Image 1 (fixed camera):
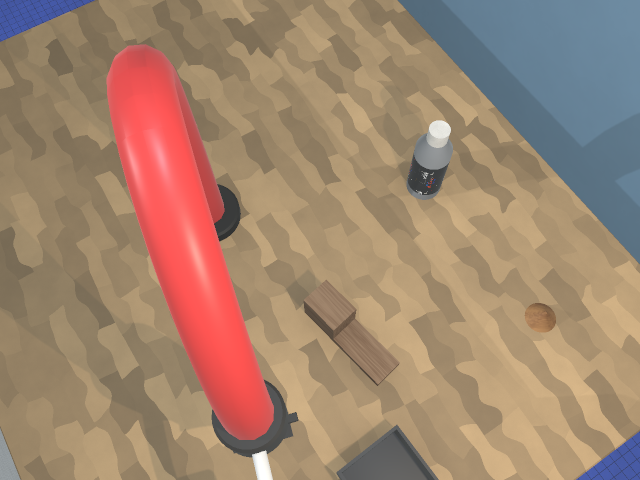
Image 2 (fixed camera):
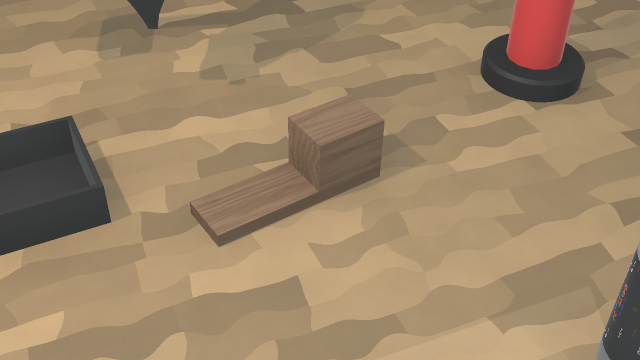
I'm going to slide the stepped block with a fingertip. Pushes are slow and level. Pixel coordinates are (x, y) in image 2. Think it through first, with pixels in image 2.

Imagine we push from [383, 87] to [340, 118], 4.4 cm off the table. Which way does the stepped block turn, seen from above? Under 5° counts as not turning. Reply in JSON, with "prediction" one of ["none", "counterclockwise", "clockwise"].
Center of mass: [316, 160]
The line of the push goes through the center of mass.
That leaves almost no lever to turn it.
Answer: {"prediction": "none"}
